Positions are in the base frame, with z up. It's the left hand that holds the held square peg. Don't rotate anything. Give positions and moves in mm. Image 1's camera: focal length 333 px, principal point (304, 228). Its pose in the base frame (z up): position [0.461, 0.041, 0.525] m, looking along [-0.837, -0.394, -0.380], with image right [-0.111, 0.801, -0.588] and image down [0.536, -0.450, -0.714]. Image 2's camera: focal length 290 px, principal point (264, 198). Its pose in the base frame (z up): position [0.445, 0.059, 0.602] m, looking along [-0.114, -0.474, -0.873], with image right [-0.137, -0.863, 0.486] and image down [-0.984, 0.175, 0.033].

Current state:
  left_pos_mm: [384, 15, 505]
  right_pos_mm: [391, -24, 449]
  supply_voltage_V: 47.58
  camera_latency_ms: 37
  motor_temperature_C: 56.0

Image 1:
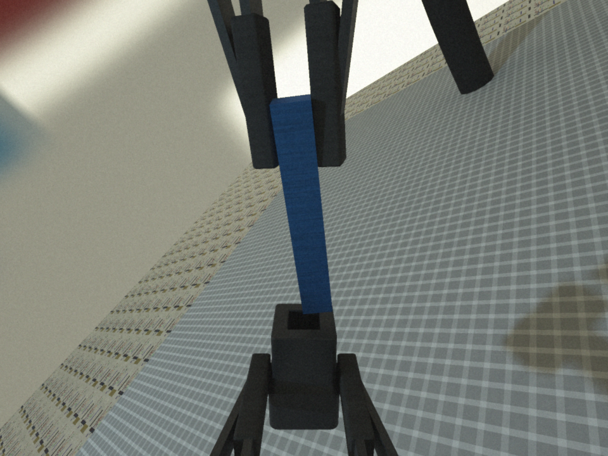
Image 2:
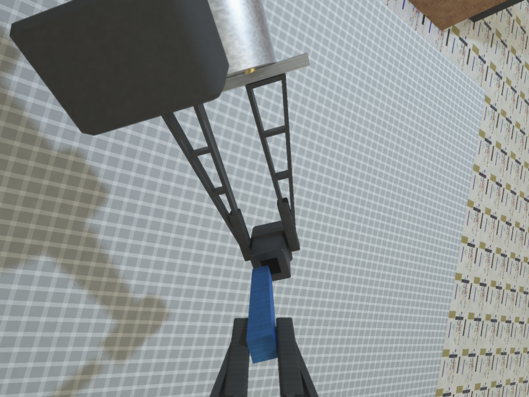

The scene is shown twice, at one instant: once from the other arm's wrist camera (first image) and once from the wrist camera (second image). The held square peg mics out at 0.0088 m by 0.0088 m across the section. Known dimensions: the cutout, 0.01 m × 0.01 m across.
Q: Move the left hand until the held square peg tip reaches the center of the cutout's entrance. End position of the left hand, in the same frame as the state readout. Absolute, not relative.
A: [386, 8, 502]
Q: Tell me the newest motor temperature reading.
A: 56.0 C
